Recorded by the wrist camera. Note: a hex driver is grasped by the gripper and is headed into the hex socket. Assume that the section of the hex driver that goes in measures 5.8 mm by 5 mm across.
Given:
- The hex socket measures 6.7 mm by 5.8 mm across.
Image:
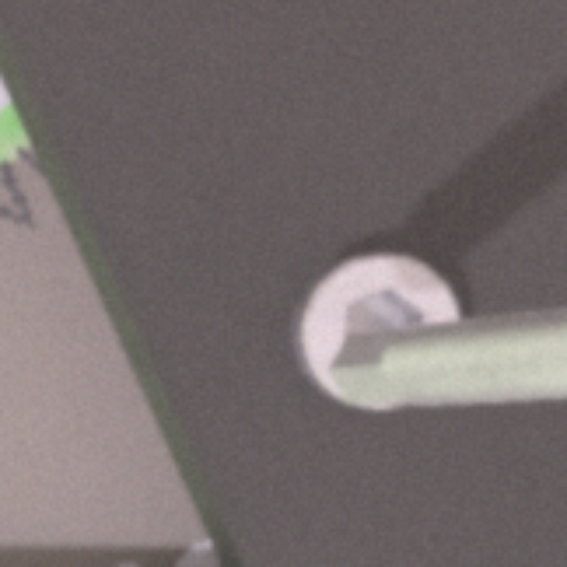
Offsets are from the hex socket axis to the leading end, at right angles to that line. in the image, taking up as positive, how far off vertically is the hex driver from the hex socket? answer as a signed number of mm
-2.3 mm

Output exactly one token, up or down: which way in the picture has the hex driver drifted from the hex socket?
down

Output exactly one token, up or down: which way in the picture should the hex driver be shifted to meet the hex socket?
up

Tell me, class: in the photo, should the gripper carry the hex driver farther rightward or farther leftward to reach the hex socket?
It should carry it farther rightward.

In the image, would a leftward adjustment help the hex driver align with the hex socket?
No

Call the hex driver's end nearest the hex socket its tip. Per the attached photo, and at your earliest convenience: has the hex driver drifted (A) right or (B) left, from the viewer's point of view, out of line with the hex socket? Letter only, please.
B

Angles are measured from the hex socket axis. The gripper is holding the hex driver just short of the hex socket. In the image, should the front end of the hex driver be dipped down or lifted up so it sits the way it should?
up

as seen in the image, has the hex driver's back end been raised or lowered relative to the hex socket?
it's been raised.

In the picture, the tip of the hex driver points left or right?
left

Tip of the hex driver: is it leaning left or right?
Left.
